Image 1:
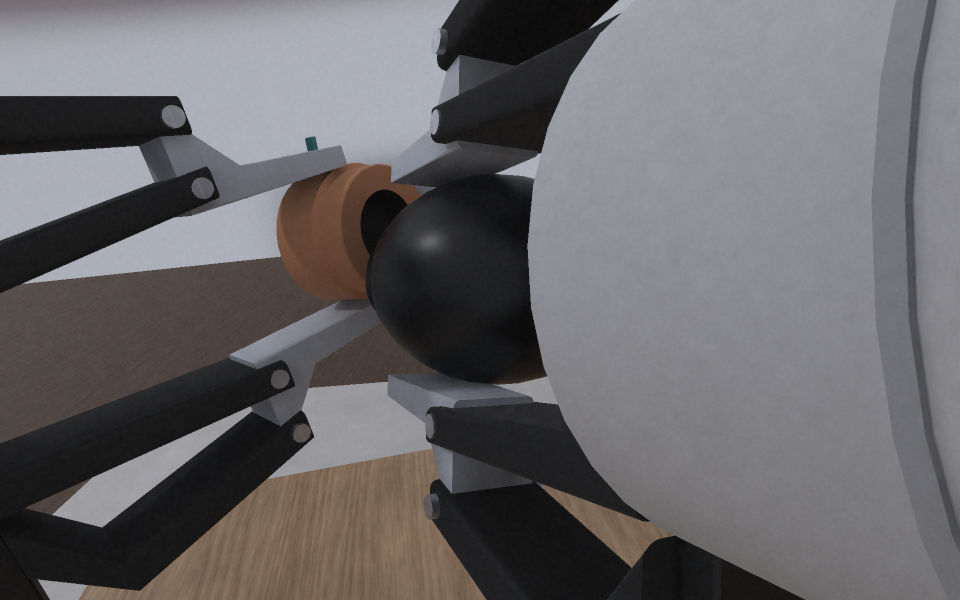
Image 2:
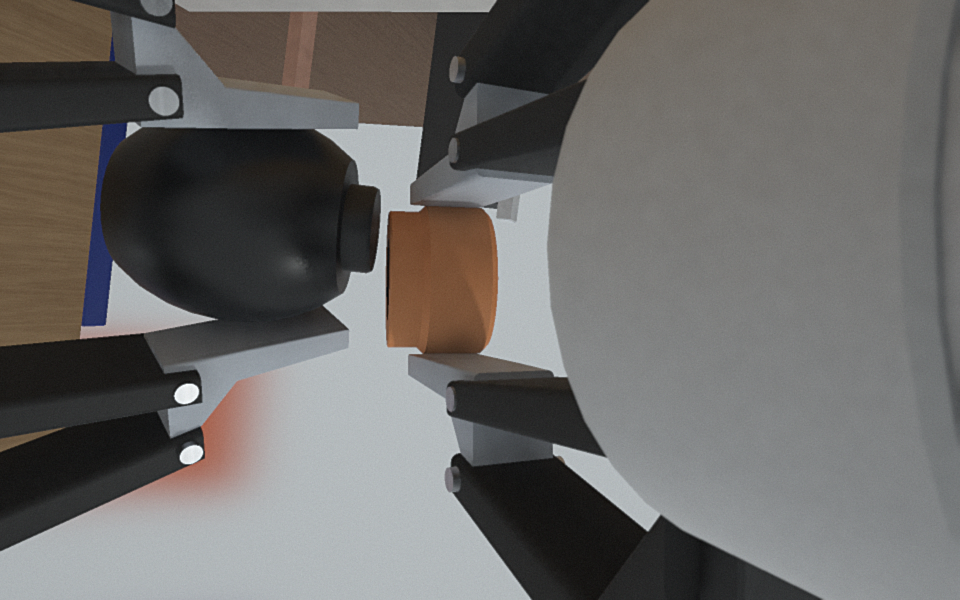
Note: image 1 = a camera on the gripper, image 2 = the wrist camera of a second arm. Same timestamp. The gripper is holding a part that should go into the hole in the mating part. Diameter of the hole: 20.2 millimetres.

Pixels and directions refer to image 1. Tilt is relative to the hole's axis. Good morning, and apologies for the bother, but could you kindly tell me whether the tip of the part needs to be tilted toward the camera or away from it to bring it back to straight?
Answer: Away

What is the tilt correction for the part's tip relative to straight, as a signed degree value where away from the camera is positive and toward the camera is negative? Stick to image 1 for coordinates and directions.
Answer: +8°

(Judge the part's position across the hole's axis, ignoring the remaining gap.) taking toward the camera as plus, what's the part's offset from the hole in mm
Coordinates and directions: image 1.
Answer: +5.3 mm

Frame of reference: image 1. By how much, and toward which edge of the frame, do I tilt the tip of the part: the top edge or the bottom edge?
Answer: 3° toward the bottom edge

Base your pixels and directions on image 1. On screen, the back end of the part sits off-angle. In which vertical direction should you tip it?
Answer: Up

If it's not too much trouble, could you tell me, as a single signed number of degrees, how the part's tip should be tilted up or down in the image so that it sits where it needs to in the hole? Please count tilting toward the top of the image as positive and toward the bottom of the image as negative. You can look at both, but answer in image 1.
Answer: -3°

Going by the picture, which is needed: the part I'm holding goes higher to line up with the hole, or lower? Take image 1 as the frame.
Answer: higher

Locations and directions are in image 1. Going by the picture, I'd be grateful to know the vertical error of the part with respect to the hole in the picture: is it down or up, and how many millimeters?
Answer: Down, 13.0 mm
